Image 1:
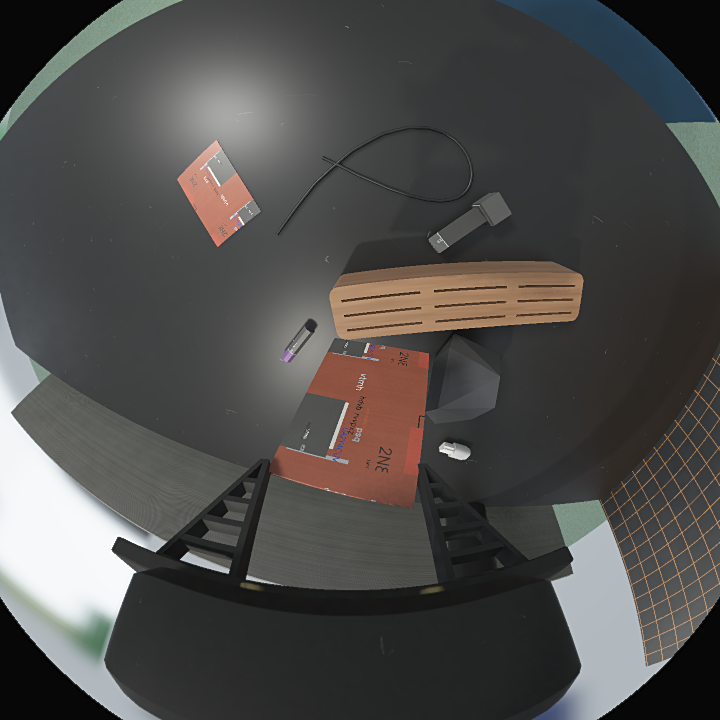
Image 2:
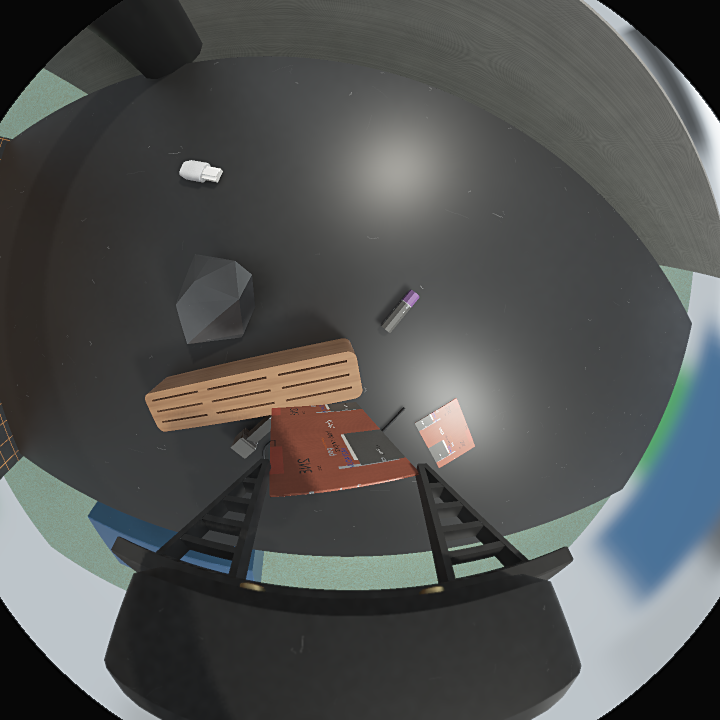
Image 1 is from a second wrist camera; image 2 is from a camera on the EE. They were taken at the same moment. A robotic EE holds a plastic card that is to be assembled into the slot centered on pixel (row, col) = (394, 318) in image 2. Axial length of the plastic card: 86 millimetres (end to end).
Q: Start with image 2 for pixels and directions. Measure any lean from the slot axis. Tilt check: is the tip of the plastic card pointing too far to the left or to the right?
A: left

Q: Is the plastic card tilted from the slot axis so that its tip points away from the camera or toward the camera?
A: away

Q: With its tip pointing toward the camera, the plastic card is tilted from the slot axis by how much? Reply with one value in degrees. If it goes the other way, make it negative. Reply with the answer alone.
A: -9

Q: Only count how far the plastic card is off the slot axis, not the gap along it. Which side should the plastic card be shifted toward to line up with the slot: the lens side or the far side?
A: the far side

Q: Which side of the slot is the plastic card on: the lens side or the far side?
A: the lens side

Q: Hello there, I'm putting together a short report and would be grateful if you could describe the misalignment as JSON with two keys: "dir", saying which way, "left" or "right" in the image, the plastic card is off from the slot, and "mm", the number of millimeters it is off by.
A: {"dir": "left", "mm": 3}

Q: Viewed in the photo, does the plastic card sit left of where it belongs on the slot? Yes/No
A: Yes

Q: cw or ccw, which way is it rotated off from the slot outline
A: cw

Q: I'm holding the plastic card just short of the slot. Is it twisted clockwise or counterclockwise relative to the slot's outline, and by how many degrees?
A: Clockwise, 12 degrees.
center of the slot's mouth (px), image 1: (380, 296)
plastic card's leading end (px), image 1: (381, 345)
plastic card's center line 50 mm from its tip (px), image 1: (360, 415)
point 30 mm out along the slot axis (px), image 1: (379, 312)
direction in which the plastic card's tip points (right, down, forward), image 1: [0.23, -0.63, 0.74]
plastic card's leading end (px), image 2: (314, 405)
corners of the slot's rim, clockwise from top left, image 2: (285, 399), (351, 386), (351, 388), (286, 401)
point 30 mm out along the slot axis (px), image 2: (318, 413)
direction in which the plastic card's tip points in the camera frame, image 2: [-0.29, -0.17, 0.94]
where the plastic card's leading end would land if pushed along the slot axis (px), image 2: (315, 378)
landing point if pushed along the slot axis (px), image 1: (381, 315)

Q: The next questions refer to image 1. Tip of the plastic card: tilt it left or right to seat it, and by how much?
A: Left by 9°

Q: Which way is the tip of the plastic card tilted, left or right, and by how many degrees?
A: Right, 9 degrees

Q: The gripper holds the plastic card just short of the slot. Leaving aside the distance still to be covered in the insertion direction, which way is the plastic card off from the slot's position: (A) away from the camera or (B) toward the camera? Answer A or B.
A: A

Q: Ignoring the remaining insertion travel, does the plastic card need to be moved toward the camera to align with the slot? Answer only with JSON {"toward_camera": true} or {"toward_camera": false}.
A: {"toward_camera": true}
